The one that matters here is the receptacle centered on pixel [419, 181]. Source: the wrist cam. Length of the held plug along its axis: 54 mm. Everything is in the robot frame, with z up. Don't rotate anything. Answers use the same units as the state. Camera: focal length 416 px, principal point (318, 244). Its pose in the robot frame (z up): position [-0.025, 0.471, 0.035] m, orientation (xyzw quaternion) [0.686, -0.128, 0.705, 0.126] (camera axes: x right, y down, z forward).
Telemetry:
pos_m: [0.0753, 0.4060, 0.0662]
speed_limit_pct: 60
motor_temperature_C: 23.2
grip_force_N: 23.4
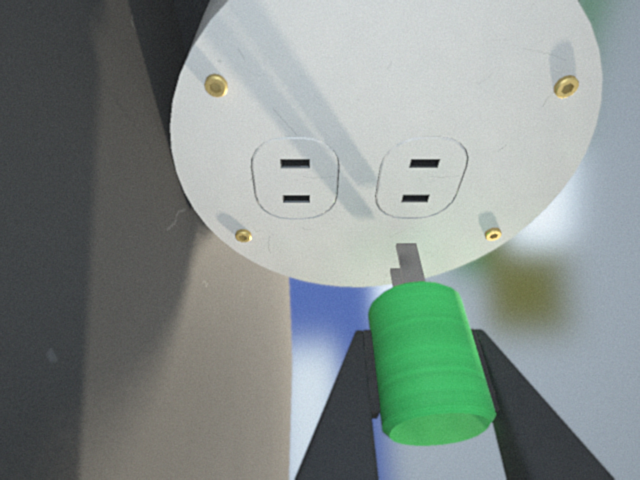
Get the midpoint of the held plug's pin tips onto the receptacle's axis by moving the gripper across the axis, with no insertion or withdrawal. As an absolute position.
[0.0619, 0.4307, 0.0670]
